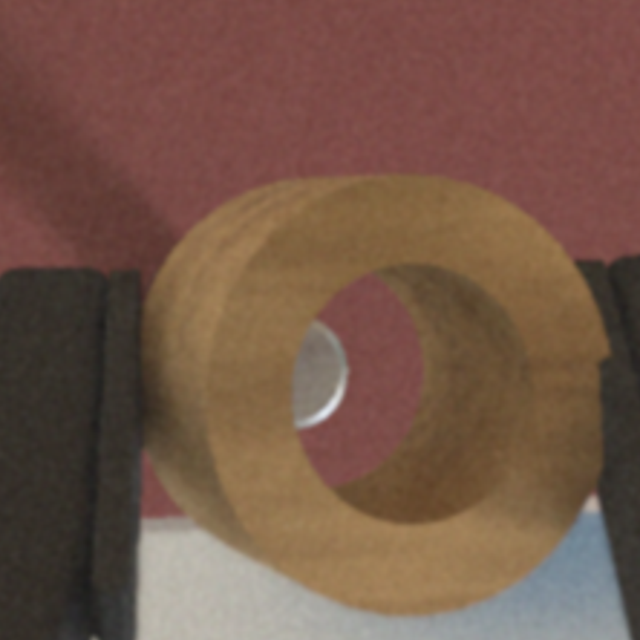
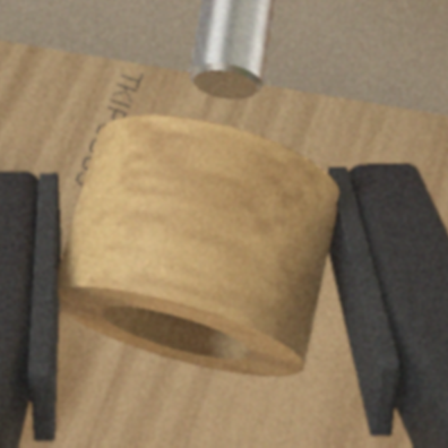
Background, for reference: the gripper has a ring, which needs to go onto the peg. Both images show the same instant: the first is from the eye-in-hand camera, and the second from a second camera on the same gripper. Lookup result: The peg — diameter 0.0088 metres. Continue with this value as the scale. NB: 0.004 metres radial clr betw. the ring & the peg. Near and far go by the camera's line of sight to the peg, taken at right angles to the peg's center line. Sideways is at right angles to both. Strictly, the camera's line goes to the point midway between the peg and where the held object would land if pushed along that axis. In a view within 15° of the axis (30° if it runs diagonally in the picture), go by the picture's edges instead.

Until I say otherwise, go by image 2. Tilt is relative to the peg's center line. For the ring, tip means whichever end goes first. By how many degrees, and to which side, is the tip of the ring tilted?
4.9° to the right

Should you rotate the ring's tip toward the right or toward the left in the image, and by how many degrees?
Toward the left, 4.9°

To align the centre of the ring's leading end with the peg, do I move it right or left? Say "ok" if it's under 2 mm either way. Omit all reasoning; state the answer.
ok

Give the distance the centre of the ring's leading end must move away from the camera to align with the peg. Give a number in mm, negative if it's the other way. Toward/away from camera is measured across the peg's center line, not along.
-1.5

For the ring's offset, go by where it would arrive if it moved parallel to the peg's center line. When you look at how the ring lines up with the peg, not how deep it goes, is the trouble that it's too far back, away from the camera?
Yes

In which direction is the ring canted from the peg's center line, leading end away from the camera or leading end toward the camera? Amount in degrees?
Toward, 3.5 degrees
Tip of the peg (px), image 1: [294, 372]
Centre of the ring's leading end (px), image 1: [317, 371]
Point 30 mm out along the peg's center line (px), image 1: [402, 437]
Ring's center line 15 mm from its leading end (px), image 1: [389, 387]
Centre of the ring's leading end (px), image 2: [217, 166]
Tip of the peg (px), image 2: [224, 85]
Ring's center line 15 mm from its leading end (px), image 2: [185, 292]
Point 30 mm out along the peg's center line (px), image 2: [185, 334]
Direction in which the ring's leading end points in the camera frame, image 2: [0.28, -0.86, 0.43]
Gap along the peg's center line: 9.7 mm
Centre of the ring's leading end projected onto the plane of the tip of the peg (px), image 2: [229, 91]
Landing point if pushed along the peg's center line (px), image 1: [286, 354]

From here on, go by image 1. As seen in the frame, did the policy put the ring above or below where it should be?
Above

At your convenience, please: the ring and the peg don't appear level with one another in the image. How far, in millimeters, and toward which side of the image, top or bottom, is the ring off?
Toward the top, 1.0 mm
